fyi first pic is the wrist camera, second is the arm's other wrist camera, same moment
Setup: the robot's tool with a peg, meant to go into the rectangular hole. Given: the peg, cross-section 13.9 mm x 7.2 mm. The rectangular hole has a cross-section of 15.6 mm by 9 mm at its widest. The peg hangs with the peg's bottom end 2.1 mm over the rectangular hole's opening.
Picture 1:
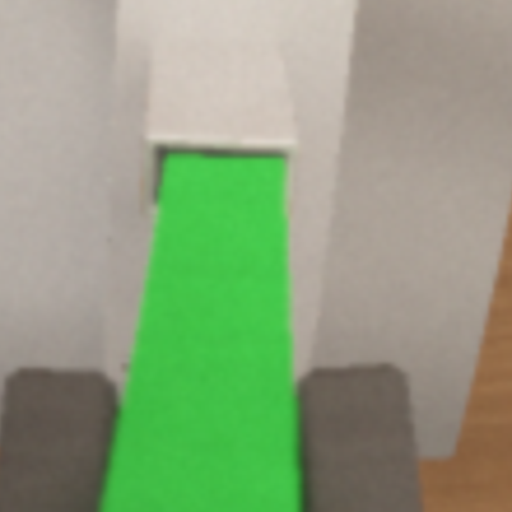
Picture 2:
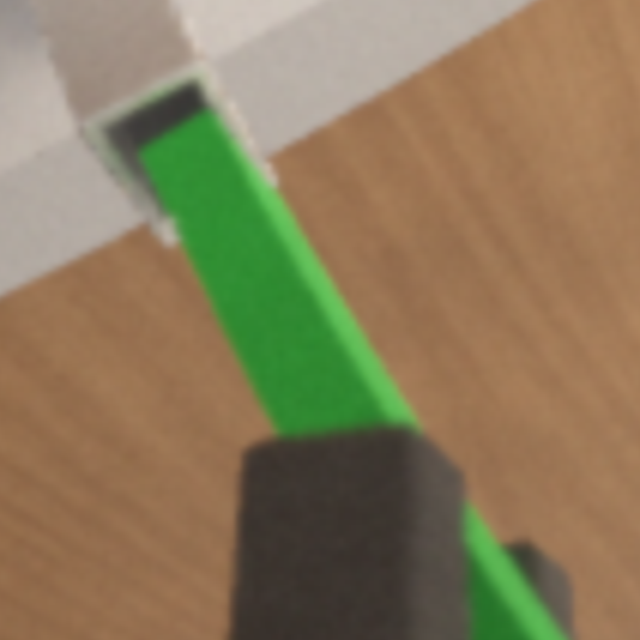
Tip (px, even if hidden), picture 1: (226, 180)
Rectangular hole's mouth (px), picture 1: (218, 182)
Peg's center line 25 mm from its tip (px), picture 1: (218, 299)
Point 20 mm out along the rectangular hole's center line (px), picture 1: (222, 274)
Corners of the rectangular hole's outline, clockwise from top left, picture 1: (156, 148), (285, 153), (279, 214), (153, 209)
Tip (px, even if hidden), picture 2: (210, 172)
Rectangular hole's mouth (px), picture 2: (183, 161)
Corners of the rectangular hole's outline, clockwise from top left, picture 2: (101, 131), (193, 83), (259, 186), (174, 232)
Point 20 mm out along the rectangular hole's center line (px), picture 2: (265, 319)
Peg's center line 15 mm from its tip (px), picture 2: (269, 283)
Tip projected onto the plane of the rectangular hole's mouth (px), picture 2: (202, 157)
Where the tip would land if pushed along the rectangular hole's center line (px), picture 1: (225, 171)
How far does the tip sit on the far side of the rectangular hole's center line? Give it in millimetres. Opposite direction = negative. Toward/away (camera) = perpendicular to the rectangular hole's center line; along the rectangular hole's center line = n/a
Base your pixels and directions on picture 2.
0.5
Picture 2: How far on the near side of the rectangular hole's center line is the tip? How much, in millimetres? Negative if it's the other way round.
-0.5
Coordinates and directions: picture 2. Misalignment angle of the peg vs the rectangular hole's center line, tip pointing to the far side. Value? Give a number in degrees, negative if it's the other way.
3
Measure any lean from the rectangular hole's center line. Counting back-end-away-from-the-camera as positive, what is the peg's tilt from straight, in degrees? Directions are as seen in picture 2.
-3 degrees
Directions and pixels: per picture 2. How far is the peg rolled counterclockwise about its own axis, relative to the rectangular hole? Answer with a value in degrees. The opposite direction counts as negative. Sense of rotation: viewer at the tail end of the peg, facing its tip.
4
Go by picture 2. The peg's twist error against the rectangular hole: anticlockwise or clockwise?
The twist error is anticlockwise.
